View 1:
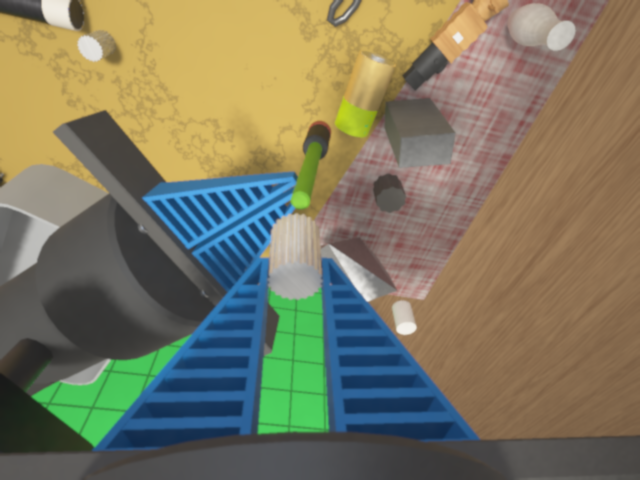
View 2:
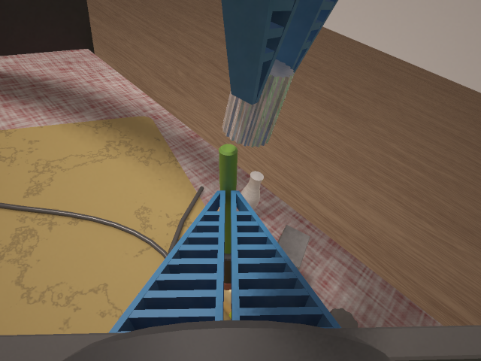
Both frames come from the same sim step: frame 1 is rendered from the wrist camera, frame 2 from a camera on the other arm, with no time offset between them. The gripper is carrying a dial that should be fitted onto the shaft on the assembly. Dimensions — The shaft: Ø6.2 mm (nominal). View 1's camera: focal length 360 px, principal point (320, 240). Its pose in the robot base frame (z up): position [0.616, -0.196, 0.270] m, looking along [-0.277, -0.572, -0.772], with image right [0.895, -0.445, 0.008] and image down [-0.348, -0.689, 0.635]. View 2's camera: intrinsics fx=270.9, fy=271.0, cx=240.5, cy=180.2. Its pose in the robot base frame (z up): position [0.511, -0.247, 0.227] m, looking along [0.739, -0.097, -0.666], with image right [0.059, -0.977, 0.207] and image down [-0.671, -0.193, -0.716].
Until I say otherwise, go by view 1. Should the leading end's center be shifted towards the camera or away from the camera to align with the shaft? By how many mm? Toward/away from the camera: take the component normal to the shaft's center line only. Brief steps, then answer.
View 1: leading end at (295, 232), shaft at (300, 201)
View 2: leading end at (246, 132), shaft at (228, 148)
Let g be the gap along the axis, d the offset away from view 1's camera, and s the offset to the right in view 1
s ≈ 1.2 mm
In view 1 it looks 9.3 mm out along the axis: 0.43 g + 0.9 d - 0.01 s = 9.3
In view 2 it looks 4.6 mm out along the axis: 0.81 g - 0.42 d + 0.4 s = 4.6
Solving: g = 8.4 mm, d = 6.3 mm
=> 6.3 mm towards

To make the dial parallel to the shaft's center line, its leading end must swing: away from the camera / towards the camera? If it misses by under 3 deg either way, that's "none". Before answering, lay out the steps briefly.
If it were straight, the dial would be seen about 30° from end-on
It's seen about 39° from end-on
Its back end leans 39 - 30 = 9° away from the camera, so its leading end points towards the camera
=> away

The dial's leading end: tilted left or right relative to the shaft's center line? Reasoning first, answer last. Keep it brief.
Leading end at (295, 232)
20 mm back along its center line: (295, 281)
If it were straight, that would be at (285, 270)
The difference has a component of 12.1 px right
At about 3.89 px/mm, that's 12.1 / 3.89 = 3.1 mm
Its back end leans asin(3.1 / 20) = 9° that way, so its leading end points left
=> left

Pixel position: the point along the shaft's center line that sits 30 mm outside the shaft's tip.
(285, 253)

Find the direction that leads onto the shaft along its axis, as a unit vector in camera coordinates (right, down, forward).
[0.07, -0.51, 0.86]

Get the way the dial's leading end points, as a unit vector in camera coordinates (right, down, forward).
[-0.05, -0.65, 0.76]

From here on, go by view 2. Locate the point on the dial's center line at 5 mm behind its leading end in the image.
(250, 117)

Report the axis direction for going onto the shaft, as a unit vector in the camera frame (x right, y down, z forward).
[-0.04, 0.74, 0.67]

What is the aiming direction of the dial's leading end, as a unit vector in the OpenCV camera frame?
[-0.24, 0.73, 0.64]

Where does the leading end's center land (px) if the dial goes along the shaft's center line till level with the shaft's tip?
(244, 155)

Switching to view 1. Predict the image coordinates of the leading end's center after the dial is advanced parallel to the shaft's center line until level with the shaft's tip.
(299, 219)

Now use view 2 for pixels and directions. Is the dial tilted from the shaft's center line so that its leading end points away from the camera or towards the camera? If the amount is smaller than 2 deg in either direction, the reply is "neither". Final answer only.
neither
